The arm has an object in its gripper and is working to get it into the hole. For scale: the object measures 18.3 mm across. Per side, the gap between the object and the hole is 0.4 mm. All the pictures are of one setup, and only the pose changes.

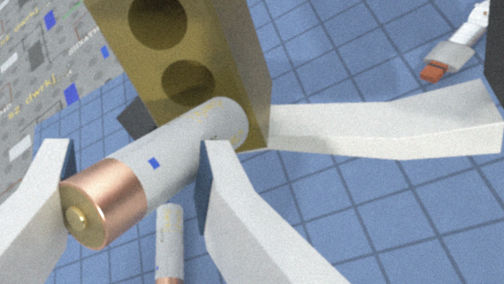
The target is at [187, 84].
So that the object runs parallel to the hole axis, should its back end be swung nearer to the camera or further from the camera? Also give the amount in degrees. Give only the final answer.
11 degrees further
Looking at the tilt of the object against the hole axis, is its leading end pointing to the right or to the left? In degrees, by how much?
27 degrees right
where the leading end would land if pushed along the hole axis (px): [227, 103]
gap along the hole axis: 1.11 cm

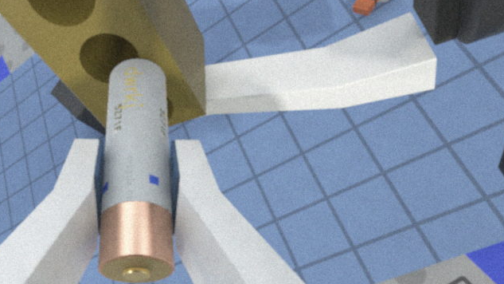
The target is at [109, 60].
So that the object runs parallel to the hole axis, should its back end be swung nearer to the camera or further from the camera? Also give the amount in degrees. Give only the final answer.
1 degree further
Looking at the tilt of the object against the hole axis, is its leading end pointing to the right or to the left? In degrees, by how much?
4 degrees left
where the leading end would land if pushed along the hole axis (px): [137, 79]
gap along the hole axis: 0.07 cm

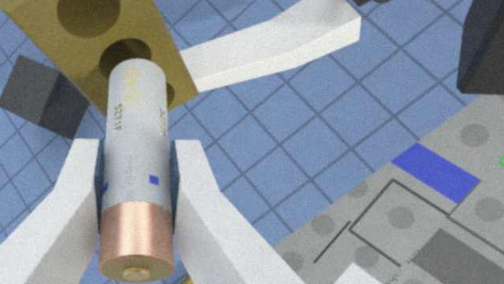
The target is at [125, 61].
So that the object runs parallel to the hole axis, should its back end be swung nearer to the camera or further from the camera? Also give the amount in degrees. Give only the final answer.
7 degrees further
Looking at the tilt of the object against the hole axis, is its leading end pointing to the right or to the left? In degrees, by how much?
15 degrees right
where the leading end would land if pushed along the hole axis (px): [128, 56]
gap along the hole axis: 1.22 cm

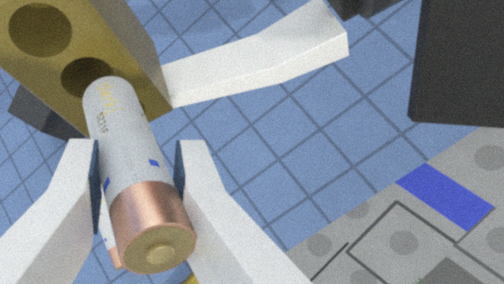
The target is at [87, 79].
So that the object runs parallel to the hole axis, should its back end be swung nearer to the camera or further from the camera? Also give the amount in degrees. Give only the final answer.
14 degrees further
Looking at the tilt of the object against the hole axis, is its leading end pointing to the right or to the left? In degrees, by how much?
4 degrees left
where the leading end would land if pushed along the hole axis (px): [104, 76]
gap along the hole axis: 1.20 cm

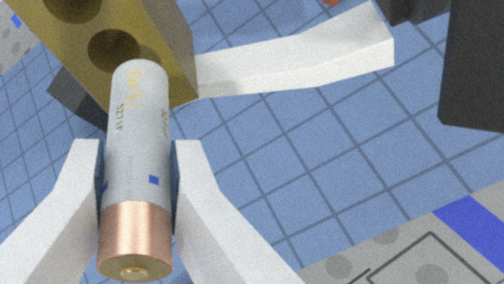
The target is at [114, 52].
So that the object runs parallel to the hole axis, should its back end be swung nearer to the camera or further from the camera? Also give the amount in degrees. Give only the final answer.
0 degrees
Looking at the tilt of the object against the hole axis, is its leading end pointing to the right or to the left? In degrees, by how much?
1 degree right
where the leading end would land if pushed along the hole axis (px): [140, 46]
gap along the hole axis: 1.76 cm
